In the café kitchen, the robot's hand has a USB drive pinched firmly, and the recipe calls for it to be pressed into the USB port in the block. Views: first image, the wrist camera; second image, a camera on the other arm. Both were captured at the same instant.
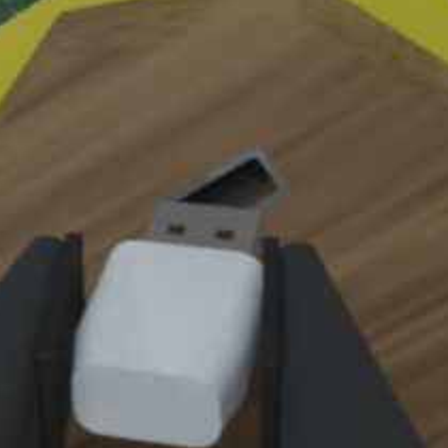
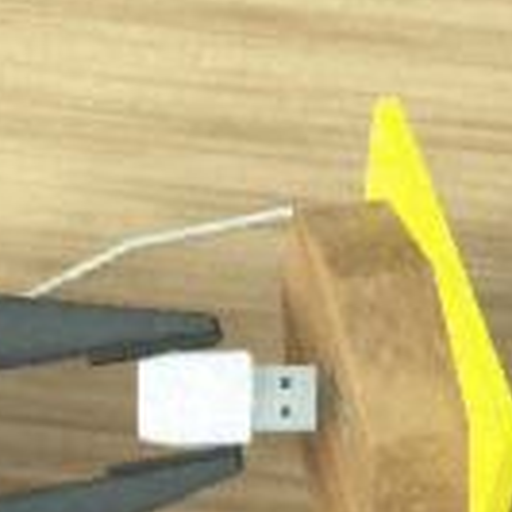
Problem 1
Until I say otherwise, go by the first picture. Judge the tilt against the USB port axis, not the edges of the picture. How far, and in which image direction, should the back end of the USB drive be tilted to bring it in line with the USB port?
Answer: 9° to the right

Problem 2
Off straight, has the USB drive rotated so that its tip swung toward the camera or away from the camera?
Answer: Toward the camera

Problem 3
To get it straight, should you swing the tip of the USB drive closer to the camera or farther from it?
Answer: farther

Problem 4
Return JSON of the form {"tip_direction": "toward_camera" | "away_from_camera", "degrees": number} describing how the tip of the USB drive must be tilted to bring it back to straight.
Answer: {"tip_direction": "away_from_camera", "degrees": 7}

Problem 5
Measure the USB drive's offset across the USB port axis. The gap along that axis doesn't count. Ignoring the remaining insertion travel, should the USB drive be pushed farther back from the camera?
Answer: No.

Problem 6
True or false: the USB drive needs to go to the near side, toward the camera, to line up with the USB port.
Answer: True

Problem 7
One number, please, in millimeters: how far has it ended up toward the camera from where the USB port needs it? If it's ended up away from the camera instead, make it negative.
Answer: -0.8 mm

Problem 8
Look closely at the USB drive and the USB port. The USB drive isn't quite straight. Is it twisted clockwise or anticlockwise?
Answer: clockwise

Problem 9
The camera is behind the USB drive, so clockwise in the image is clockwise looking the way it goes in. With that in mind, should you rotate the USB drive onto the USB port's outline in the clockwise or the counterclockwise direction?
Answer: Rotate it in the counterclockwise direction.

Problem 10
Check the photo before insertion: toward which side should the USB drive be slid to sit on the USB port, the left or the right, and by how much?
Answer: The right, 1.1 mm
